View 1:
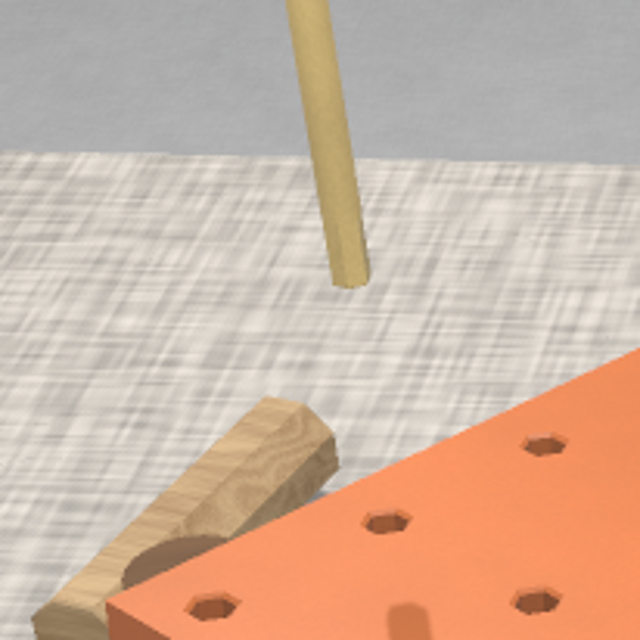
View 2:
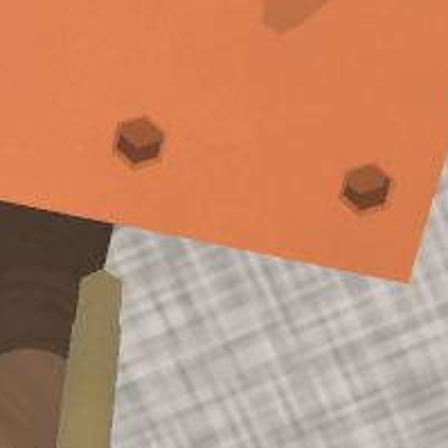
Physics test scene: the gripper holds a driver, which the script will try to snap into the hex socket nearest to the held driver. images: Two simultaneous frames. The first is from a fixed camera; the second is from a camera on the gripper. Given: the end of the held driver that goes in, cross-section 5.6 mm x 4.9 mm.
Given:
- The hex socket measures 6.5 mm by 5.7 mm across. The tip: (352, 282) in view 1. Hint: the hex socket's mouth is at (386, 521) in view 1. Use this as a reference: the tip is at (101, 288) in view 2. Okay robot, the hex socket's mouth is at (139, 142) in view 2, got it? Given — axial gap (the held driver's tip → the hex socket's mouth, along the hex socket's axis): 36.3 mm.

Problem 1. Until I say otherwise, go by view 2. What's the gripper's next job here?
Swing the driver's rear end 5 degrees closer to the camera, pivoting on its tip. Twist it 9 degrees clockwise, as seen from its rear end. Move the driver 2.0 mm right and 5.7 mm closer to the camera. Then guide it straight in.
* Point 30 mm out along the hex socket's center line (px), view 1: (373, 338)
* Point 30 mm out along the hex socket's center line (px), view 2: (127, 227)
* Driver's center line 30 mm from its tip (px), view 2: (85, 424)
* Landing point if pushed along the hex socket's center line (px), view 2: (118, 180)
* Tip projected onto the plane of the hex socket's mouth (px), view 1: (369, 502)
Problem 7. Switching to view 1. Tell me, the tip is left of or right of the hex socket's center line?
Left
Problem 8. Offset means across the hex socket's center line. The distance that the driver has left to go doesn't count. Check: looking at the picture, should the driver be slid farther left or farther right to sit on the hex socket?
Farther right
